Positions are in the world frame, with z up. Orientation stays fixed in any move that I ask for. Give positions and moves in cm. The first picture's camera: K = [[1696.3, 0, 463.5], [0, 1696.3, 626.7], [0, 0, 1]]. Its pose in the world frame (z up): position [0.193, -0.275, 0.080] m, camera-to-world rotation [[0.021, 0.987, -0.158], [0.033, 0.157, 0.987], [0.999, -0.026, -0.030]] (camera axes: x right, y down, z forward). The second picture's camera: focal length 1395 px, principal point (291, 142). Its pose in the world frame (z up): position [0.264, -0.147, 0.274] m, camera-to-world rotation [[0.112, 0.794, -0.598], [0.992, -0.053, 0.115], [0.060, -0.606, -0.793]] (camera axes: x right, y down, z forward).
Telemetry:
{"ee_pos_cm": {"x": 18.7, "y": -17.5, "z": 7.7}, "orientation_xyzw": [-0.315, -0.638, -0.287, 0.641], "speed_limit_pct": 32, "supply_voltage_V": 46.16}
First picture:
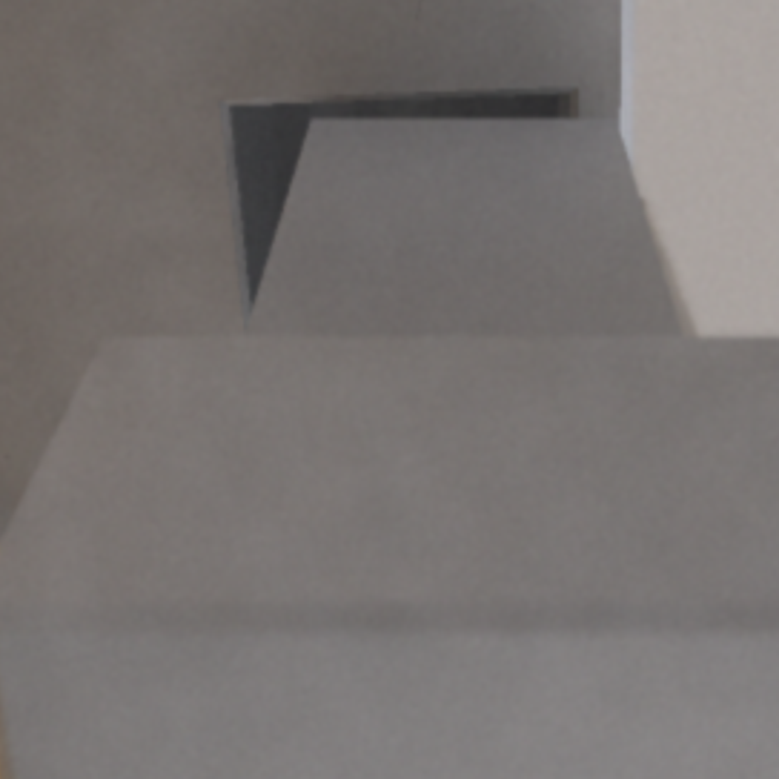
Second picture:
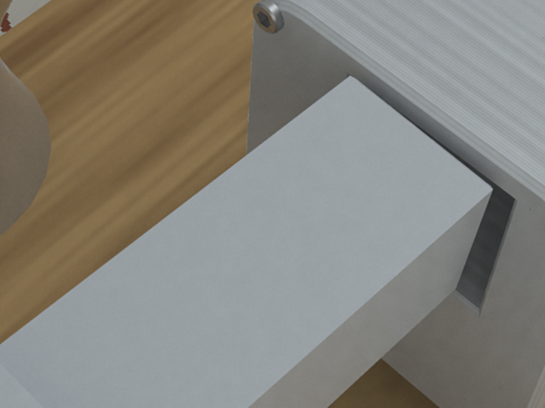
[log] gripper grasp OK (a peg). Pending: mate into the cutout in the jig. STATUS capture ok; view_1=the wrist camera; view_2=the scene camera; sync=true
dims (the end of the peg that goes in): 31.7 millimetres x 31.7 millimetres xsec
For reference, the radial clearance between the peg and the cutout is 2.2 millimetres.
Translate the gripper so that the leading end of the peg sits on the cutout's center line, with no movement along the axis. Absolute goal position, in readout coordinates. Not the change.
{"x": 18.8, "y": -17.4, "z": 7.1}
